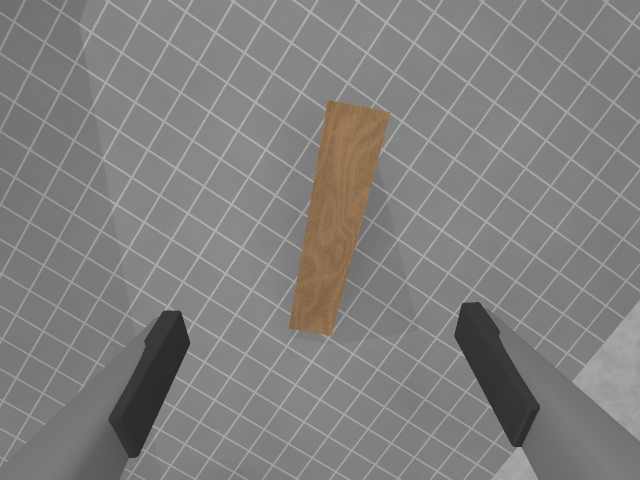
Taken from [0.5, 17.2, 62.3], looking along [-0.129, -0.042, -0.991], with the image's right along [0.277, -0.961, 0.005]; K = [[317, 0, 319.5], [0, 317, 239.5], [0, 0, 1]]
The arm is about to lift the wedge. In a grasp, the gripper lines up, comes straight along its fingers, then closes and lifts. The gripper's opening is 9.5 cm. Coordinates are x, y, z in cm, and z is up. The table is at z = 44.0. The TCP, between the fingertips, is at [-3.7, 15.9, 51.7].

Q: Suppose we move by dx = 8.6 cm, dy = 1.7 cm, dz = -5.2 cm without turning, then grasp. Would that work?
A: Yes

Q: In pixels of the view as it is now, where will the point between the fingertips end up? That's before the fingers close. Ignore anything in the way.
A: [336, 104]

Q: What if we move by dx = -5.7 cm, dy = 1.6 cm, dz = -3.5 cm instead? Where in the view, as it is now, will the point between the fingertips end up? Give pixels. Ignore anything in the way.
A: [255, 395]

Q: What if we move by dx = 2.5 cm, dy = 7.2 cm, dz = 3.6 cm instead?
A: [39, 197]

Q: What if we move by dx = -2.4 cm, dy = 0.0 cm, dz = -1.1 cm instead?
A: [305, 366]
